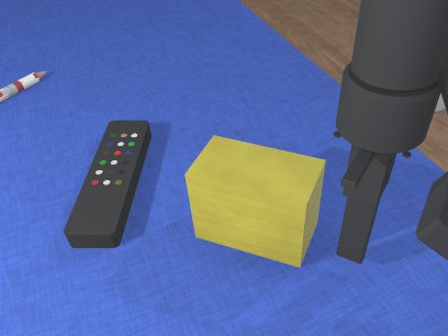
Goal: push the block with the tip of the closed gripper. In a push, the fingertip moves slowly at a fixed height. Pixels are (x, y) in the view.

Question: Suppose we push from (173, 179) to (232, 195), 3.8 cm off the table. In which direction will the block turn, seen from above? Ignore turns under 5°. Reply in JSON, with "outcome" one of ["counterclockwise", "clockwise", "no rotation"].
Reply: {"outcome": "no rotation"}

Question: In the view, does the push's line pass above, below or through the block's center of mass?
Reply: Through it

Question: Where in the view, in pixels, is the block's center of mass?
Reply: (256, 201)

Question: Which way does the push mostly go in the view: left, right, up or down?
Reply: right
